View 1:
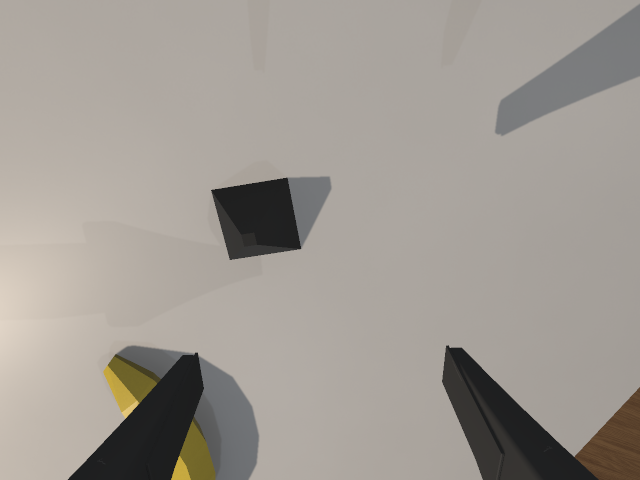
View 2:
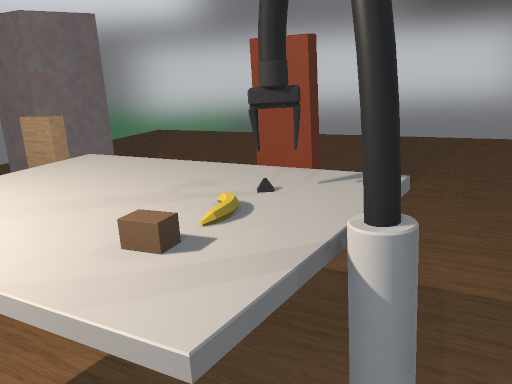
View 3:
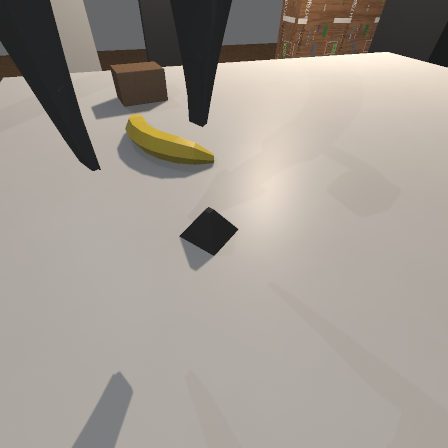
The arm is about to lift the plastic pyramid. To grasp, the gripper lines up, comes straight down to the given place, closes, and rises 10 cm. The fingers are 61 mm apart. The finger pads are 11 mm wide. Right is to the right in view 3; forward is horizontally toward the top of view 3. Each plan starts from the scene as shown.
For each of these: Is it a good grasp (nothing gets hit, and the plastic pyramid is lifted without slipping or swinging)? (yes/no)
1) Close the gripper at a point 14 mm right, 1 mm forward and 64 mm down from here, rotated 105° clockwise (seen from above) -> no
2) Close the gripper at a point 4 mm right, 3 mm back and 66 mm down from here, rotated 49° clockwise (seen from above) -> no
